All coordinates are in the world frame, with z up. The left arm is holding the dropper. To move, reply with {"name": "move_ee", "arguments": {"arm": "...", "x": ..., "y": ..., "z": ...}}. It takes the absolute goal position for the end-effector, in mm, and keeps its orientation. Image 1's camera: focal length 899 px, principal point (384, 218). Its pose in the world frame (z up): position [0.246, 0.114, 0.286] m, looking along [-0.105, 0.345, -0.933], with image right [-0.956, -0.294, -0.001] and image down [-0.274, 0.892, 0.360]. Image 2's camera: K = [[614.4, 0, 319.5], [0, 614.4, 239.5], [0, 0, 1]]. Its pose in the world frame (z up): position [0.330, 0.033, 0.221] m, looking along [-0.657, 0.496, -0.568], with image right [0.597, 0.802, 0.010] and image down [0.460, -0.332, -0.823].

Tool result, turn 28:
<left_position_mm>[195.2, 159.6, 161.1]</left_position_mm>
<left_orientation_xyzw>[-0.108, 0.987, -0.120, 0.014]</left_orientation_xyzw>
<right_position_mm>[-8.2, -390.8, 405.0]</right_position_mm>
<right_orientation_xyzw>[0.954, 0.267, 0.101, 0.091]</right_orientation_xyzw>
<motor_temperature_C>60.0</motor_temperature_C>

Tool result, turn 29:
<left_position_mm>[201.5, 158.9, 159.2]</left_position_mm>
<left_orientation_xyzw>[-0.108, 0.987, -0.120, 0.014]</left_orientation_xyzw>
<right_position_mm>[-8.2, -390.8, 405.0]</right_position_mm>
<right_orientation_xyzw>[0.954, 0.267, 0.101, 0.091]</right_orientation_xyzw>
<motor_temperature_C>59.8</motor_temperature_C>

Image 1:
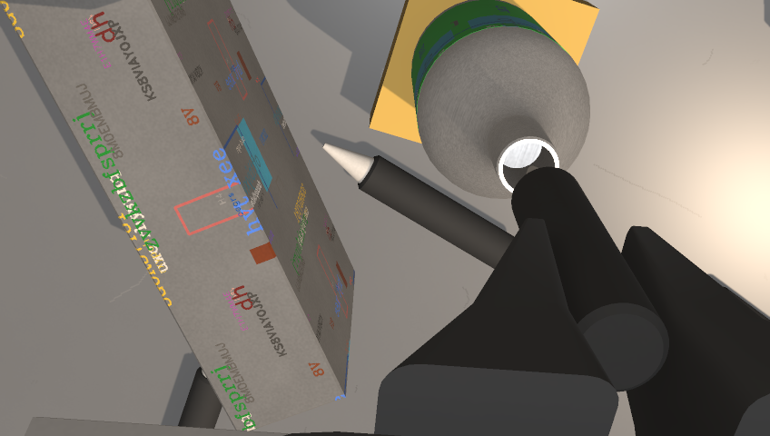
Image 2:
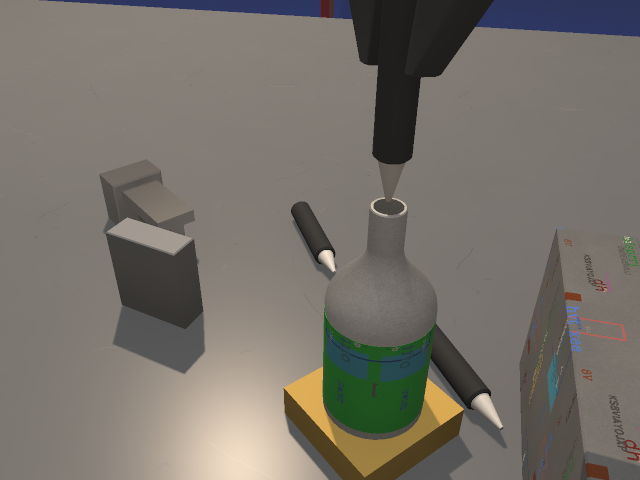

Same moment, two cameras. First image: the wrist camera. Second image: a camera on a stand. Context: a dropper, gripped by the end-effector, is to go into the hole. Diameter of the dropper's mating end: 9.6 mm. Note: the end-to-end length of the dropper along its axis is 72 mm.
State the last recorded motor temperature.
59.8 C
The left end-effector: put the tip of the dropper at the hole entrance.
{"name": "move_ee", "arguments": {"arm": "left", "x": 201.7, "y": 159.3, "z": 156.8}}
